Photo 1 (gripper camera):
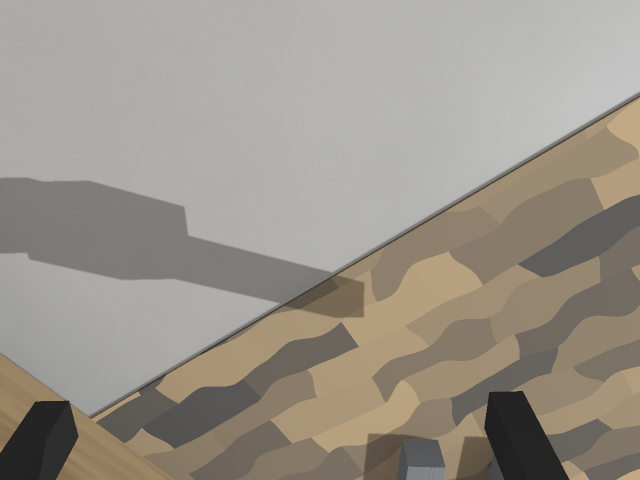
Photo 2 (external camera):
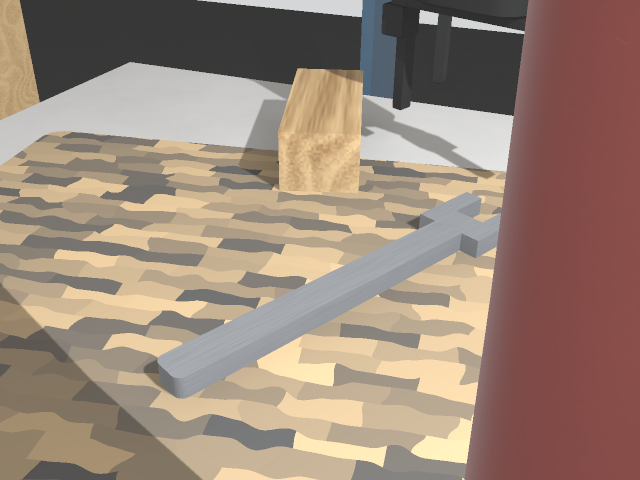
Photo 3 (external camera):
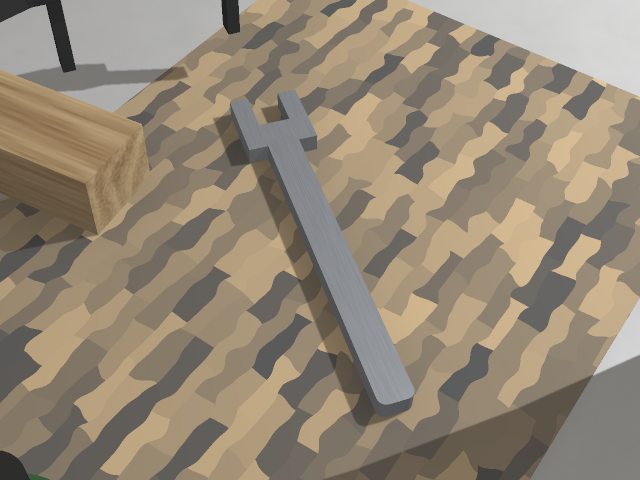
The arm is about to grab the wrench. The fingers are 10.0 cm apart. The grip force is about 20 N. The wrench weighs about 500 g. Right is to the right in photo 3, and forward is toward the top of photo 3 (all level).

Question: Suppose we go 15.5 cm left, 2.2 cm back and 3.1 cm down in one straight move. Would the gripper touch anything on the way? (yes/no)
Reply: yes
